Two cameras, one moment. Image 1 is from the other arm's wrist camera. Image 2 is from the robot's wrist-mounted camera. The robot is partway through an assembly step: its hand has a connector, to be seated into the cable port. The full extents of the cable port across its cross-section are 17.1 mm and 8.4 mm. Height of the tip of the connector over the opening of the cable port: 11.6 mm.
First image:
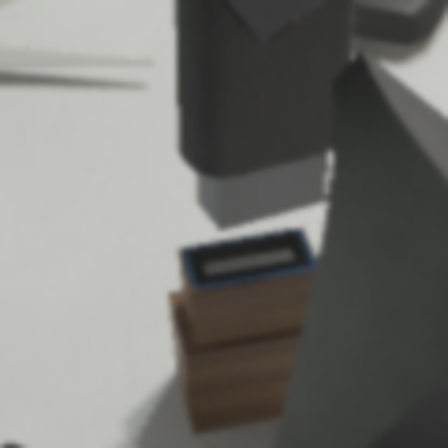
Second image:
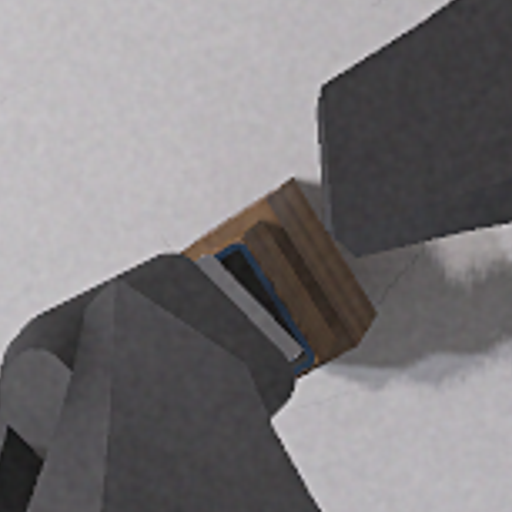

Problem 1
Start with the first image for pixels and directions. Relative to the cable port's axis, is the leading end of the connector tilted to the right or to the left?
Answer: left

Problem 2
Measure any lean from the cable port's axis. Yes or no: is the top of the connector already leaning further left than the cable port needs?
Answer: no

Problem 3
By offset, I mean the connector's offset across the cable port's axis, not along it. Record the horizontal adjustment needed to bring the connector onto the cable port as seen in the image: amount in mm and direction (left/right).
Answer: 2 mm left

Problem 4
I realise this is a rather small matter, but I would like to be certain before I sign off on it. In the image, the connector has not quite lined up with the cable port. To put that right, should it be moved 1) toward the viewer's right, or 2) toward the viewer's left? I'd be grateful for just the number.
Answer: 2

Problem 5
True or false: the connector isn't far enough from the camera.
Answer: True

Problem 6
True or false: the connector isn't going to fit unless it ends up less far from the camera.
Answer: False

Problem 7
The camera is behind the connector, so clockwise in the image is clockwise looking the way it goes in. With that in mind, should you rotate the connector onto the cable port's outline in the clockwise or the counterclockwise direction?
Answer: Rotate it in the clockwise direction.
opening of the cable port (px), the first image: (248, 257)
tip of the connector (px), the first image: (261, 203)
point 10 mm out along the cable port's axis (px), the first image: (246, 203)
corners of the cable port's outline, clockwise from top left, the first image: (186, 249), (298, 230), (312, 265), (197, 286)
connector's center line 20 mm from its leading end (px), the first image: (264, 77)
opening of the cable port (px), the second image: (248, 319)
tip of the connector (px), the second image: (236, 321)
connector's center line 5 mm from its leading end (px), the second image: (223, 331)
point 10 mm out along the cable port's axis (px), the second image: (228, 339)
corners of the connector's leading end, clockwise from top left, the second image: (210, 252), (304, 349), (261, 390), (169, 295)
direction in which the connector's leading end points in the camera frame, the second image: [0.40, -0.29, 0.87]
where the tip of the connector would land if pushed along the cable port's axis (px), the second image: (258, 298)
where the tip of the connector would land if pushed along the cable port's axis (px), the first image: (263, 267)
